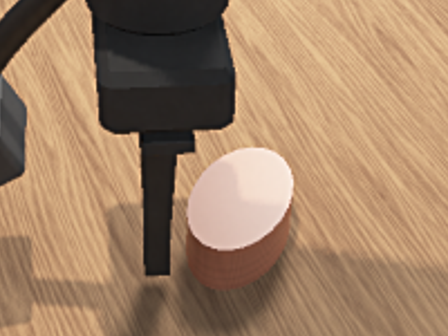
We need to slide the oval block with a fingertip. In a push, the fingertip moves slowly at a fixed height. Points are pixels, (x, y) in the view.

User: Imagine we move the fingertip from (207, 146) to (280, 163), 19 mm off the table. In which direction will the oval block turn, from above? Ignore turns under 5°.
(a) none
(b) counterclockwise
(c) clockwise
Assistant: c
